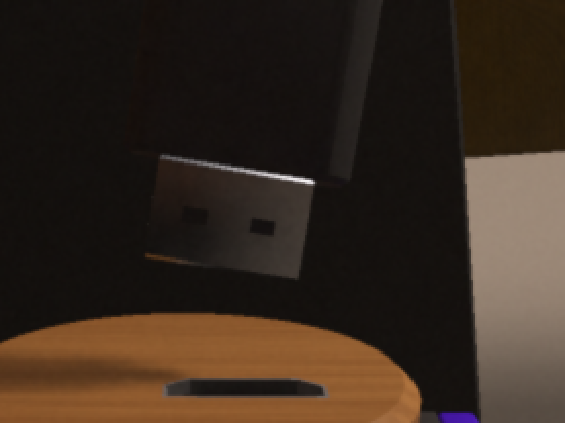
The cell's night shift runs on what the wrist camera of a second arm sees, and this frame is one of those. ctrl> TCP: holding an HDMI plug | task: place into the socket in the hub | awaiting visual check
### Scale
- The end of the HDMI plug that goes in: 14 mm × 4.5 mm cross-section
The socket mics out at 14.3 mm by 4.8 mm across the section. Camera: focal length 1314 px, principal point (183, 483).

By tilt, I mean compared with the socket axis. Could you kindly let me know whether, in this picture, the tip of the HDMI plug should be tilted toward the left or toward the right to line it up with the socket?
The tip should be tilted toward the right.

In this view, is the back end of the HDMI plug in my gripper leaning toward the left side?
No

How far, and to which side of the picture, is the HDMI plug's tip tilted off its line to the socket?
8.6° to the left

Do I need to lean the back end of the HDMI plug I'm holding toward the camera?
Yes.

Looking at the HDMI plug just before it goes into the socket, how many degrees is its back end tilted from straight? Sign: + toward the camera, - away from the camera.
-13.5°

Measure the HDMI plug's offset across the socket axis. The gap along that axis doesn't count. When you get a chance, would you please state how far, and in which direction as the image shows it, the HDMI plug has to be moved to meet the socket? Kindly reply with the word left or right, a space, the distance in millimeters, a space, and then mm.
right 2.5 mm

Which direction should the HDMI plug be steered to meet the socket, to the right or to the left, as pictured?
It should be steered to the right.

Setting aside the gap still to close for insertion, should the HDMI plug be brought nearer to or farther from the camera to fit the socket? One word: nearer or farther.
nearer

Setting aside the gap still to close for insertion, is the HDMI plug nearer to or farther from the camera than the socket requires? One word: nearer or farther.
farther

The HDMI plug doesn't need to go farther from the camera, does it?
No, it doesn't.
